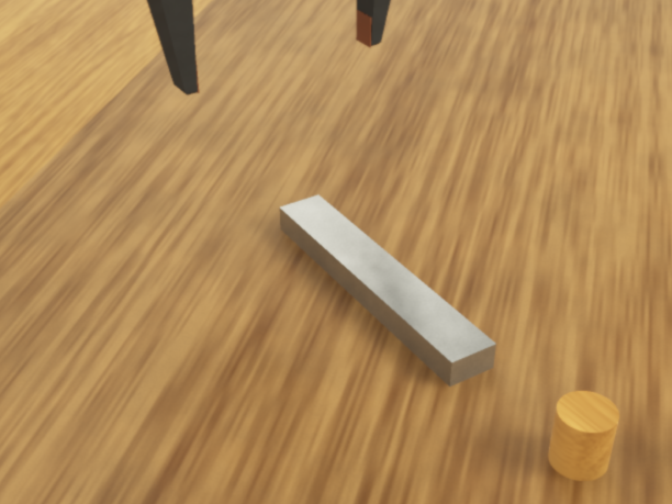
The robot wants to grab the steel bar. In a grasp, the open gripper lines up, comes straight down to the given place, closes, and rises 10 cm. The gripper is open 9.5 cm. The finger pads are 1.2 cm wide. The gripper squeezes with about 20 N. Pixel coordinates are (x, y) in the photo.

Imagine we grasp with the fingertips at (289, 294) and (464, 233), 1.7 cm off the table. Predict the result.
The fingers miss it, and close on air.
